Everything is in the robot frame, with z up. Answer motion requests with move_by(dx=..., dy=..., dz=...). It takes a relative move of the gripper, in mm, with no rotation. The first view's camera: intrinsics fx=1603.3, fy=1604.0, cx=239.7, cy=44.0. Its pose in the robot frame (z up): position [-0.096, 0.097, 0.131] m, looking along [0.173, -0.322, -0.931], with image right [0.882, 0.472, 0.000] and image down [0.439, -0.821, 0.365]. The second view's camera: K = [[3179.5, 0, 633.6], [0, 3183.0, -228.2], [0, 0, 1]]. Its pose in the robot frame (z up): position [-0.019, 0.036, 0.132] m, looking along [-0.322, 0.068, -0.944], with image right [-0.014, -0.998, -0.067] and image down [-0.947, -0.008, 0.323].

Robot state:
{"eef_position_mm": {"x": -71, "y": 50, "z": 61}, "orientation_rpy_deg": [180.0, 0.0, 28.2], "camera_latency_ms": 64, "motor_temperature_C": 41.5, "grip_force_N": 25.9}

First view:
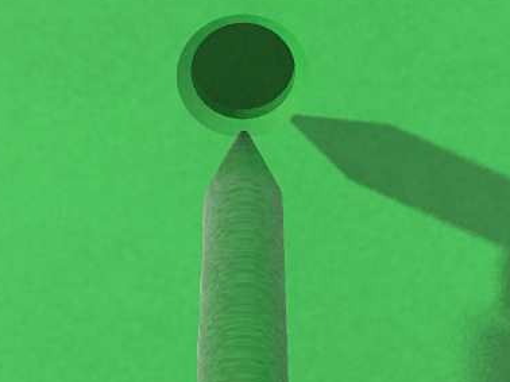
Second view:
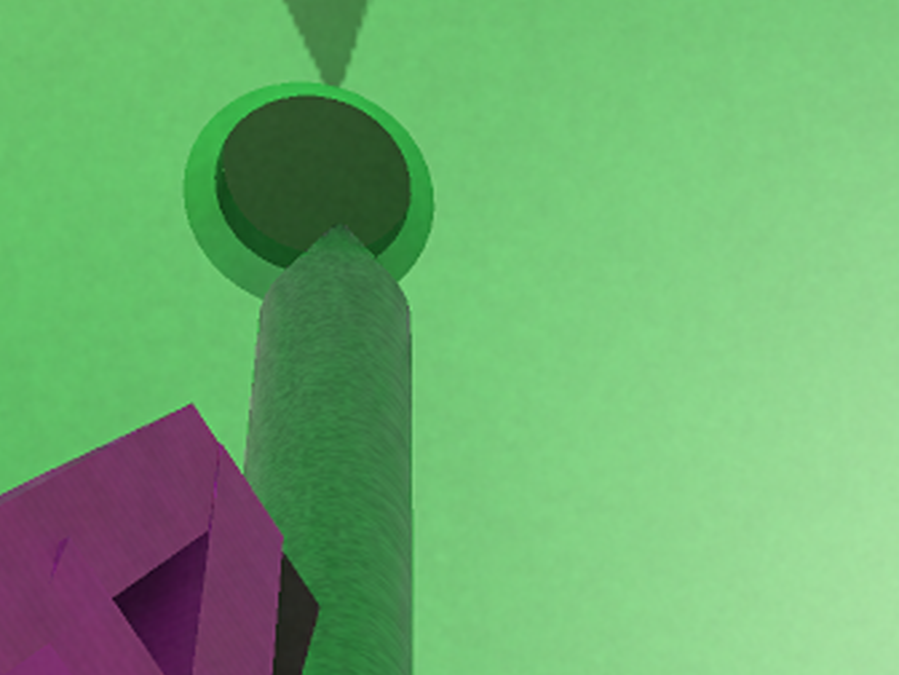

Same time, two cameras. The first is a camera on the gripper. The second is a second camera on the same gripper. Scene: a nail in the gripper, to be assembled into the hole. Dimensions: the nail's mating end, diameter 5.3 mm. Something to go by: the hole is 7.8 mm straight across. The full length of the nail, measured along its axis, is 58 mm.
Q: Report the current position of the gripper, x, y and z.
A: {"x": -71, "y": 50, "z": 61}
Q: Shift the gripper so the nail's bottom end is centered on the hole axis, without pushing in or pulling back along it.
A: move_by(dx=-1, dy=2, dz=0)
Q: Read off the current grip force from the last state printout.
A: 25.9 N
